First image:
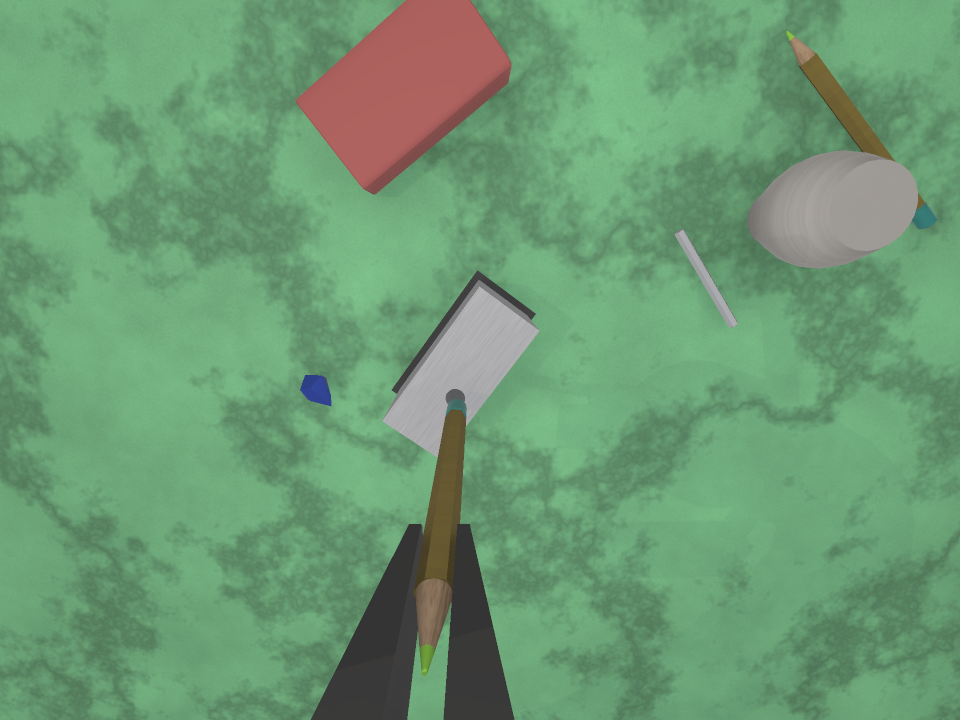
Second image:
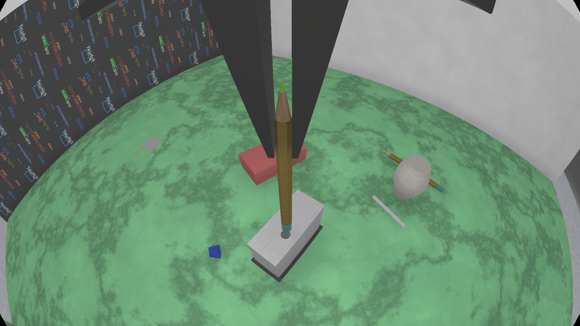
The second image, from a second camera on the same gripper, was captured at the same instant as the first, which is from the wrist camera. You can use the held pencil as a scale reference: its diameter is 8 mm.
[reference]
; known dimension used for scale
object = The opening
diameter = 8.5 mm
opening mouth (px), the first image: [455, 398]
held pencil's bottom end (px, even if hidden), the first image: [457, 407]
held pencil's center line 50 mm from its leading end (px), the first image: [450, 463]
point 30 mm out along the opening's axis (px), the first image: [451, 424]
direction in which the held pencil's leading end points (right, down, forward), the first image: [0.00, -0.22, 0.97]
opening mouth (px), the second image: [285, 234]
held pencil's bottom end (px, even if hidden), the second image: [286, 228]
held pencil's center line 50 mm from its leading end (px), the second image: [285, 192]
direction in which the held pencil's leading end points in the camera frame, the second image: [0.00, 0.69, 0.73]
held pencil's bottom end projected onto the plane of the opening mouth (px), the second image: [286, 234]
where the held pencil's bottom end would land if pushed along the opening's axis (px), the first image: [458, 398]
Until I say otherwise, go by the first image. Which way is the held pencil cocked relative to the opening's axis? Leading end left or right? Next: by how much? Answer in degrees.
0°
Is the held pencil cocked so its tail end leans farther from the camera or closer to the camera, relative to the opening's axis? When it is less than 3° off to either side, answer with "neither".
neither
